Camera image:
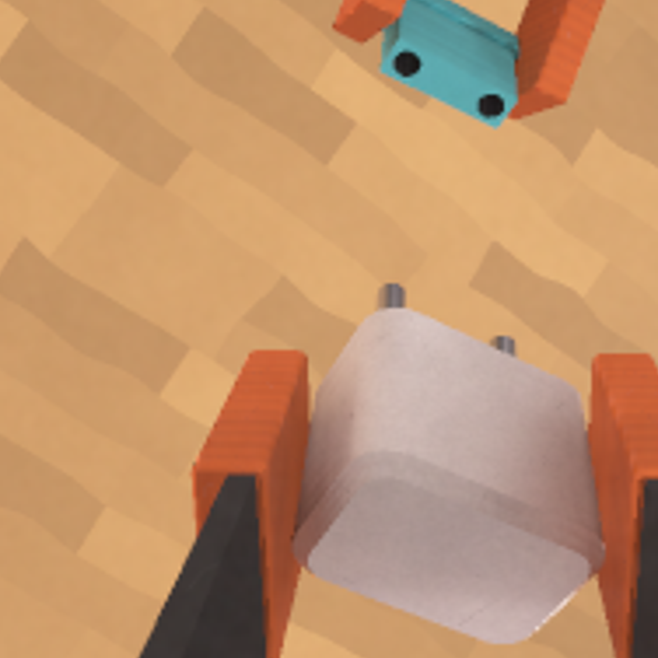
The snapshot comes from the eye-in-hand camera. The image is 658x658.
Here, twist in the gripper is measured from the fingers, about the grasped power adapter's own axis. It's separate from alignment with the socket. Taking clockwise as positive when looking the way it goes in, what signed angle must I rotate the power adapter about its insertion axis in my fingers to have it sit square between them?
-30°
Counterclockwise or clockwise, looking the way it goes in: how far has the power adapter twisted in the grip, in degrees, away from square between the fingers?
clockwise, 30 degrees
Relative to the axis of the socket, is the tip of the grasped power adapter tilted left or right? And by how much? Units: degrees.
0°
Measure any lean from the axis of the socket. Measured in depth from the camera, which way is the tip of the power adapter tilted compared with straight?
Away from the camera
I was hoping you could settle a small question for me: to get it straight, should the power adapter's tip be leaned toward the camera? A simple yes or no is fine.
Yes
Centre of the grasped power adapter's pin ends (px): [447, 319]
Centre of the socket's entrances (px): [449, 85]
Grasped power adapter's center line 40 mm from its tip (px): [448, 519]
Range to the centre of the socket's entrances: 21.1 cm
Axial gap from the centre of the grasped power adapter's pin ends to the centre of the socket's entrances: 66.9 mm
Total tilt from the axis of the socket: 6°
